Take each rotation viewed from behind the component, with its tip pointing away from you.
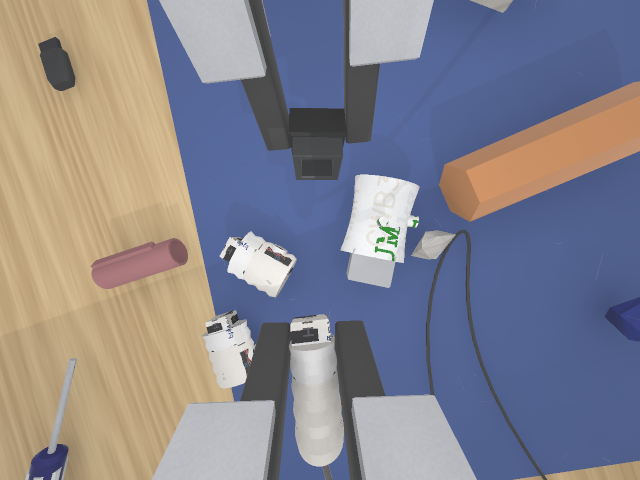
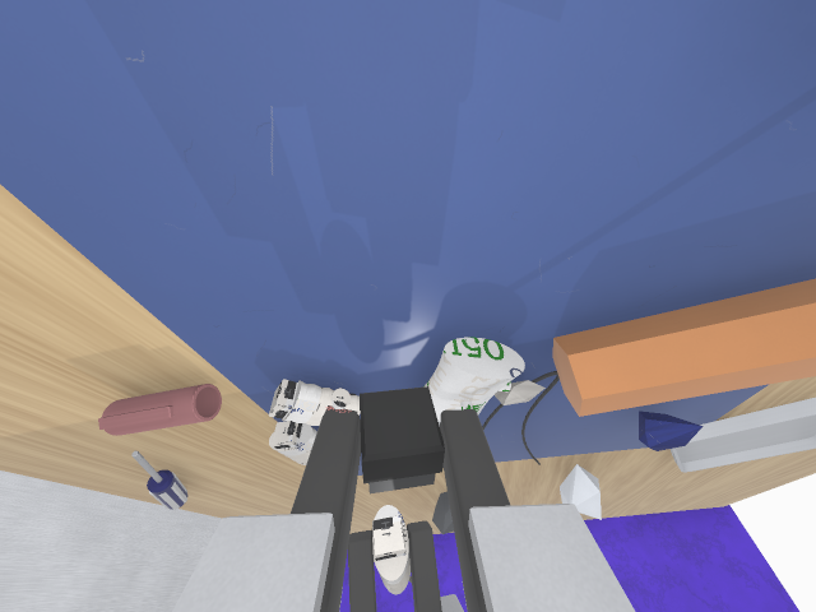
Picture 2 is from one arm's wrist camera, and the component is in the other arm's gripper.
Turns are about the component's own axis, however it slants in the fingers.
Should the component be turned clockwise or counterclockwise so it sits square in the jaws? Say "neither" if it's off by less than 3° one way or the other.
neither
